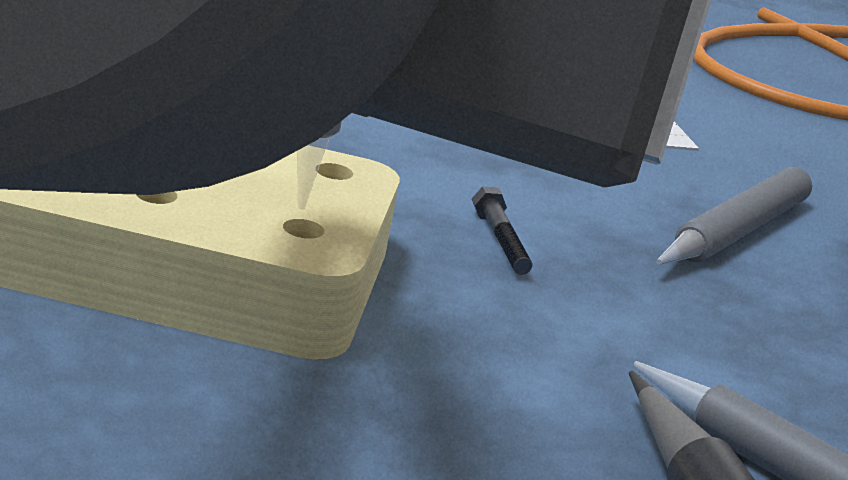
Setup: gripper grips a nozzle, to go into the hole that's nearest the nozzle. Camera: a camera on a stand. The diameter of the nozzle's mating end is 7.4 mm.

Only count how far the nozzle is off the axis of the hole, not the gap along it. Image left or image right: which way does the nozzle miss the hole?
Image left

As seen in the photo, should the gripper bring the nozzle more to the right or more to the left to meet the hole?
It should bring it more to the right.
